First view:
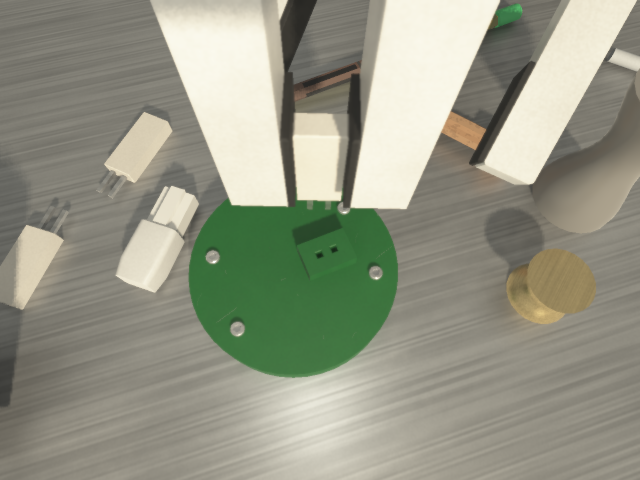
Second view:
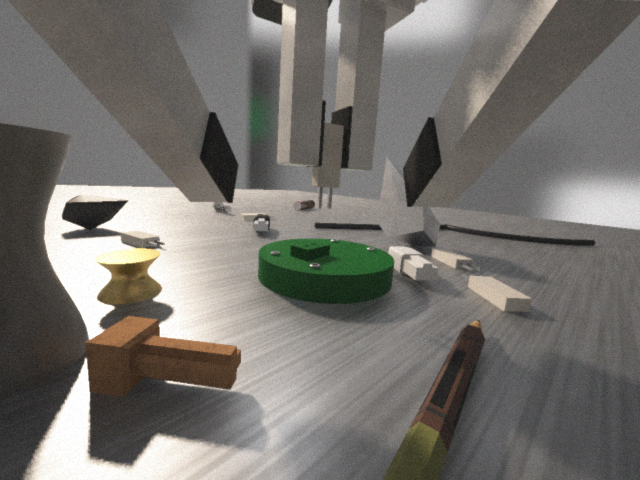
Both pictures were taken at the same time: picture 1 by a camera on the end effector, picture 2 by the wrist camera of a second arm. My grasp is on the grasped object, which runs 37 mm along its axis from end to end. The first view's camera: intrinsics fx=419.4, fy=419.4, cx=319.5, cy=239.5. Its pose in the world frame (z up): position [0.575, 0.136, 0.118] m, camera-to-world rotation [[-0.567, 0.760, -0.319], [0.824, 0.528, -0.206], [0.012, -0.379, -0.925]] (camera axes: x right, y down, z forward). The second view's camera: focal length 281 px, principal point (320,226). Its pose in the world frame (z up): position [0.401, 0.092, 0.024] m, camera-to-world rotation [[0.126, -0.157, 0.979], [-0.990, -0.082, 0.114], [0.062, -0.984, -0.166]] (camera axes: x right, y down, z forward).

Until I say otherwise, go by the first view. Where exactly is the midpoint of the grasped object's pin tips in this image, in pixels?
(318,207)
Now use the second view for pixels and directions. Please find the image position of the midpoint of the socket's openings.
(310,244)
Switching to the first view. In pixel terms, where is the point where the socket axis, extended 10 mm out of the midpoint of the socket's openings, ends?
(327,239)
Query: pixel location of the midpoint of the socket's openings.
(326,251)
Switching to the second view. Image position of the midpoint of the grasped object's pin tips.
(324,208)
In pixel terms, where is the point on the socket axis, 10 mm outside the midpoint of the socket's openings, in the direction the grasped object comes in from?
(311,224)
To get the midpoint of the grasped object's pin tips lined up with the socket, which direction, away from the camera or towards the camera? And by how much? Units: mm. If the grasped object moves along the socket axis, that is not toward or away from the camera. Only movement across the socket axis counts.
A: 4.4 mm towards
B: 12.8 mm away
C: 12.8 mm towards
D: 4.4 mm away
D
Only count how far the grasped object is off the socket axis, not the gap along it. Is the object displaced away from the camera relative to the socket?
No
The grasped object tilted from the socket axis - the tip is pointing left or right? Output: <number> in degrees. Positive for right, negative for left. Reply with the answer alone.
0
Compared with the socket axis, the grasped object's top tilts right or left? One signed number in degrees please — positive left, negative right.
0
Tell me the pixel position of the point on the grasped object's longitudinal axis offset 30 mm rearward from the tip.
(328,141)
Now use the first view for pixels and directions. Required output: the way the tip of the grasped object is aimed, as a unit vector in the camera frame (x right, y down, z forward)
[-0.01, 0.38, 0.93]
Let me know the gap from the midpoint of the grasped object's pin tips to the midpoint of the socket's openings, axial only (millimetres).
18.8 mm
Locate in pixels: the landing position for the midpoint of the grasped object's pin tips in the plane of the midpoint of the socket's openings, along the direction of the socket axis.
(318,233)
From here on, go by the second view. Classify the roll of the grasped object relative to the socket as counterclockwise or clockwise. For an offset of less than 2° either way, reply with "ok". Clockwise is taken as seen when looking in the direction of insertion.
clockwise
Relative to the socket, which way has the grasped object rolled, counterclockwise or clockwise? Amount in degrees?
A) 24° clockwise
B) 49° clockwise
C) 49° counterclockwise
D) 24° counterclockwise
A
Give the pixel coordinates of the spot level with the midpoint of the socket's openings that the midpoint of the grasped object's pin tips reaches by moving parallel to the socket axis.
(321,247)
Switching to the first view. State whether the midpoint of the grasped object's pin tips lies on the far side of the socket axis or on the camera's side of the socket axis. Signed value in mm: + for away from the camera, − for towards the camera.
6.2
